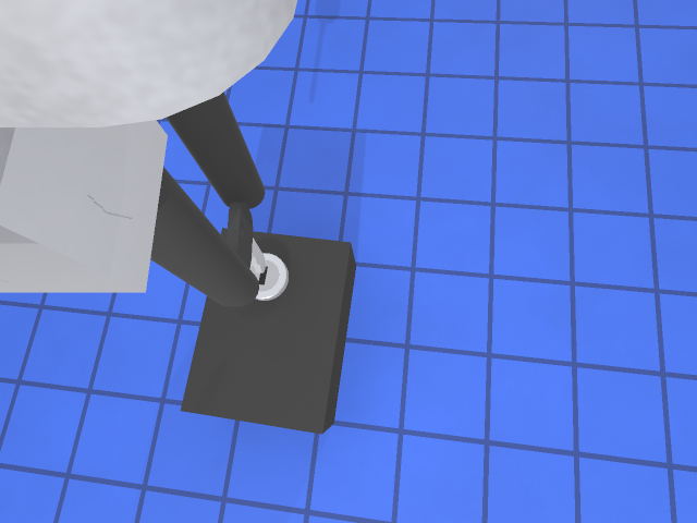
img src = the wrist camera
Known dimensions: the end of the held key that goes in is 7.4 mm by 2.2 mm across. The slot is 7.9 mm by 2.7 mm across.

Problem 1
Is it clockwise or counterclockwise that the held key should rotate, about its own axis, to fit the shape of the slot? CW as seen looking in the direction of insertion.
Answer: Clockwise
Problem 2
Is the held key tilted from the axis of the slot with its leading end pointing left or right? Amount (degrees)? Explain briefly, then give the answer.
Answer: Leading end at [262, 267]
30 mm back along its center line: [246, 244]
If it were straight, that would be at [235, 243]
The difference has a component of 10.4 px right
At about 3.17 px/mm, that's 10.4 / 3.17 = 3.3 mm
Its rear end leans asin(3.3 / 30) = 6° that way, so its leading end points left
=> 6° left
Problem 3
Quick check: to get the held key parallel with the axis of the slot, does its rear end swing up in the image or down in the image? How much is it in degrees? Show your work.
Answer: Leading end at [262, 267]
30 mm back along its center line: [246, 244]
If it were straight, that would be at [235, 243]
The difference has a component of 1.5 px down in the image
At about 3.1 px/mm, that's 1.5 / 3.1 = 0.5 mm
Its rear end leans asin(0.5 / 30) = 1° that way, so its leading end points up in the image
=> 1° up
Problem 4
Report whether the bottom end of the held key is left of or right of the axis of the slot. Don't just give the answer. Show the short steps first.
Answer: Leading end at [262, 267], slot at [263, 275]
Gap along the axis ≈ 14.0 mm
Pushed straight in, it lands at [271, 275]
Its miss has a component of 8.4 px right
Scale that way ≈ 2.4 px/mm
Offset = 8.4 / 2.4 = 3.5 mm
=> Right
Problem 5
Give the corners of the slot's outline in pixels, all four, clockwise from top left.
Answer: [261, 265], [268, 266], [264, 285], [258, 284]
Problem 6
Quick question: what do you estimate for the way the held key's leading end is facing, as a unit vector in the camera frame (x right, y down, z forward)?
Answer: [-0.03, 0.25, 0.97]
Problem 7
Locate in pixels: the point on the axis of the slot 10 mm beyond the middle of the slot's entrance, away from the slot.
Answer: [256, 269]
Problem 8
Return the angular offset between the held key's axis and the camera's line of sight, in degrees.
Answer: 17
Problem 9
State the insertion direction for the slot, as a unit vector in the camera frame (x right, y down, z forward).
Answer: [0.08, 0.26, 0.96]
